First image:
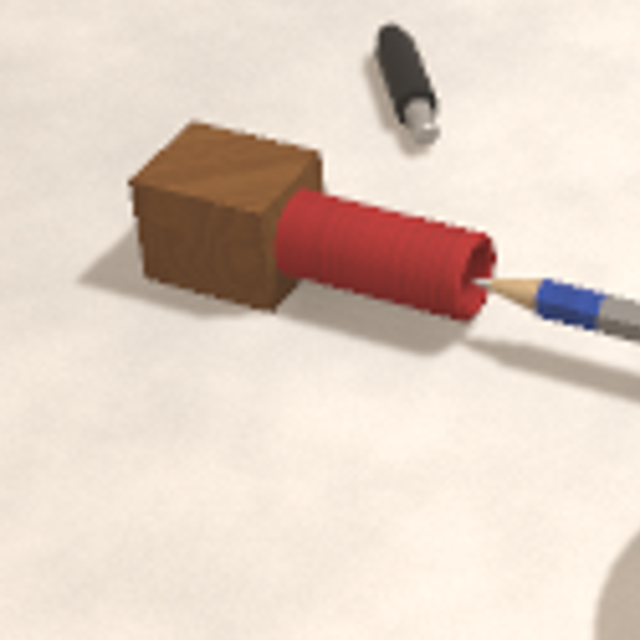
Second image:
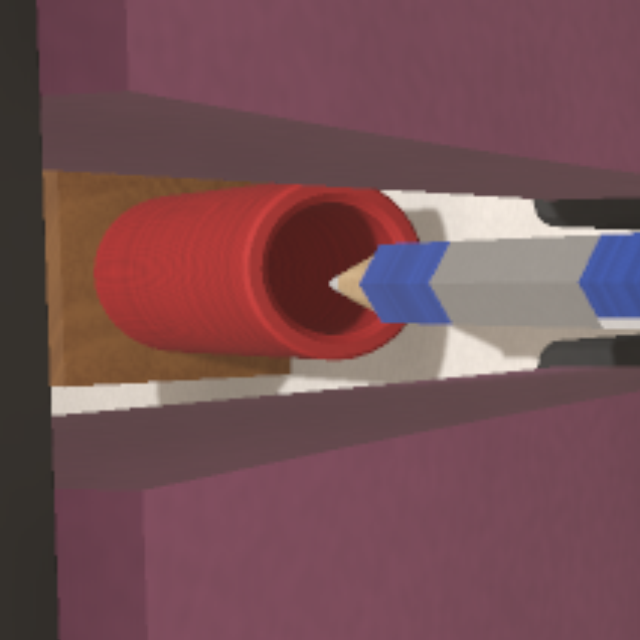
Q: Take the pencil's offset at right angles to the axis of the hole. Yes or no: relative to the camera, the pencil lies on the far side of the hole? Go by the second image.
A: No
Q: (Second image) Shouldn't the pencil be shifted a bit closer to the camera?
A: No
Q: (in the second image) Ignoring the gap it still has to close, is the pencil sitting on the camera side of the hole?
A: Yes
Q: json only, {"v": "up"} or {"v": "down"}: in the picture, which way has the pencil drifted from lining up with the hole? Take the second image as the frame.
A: {"v": "down"}
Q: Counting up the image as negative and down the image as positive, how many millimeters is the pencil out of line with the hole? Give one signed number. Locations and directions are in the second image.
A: +1.4 mm
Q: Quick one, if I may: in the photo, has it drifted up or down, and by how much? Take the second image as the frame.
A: Down, 1.4 mm
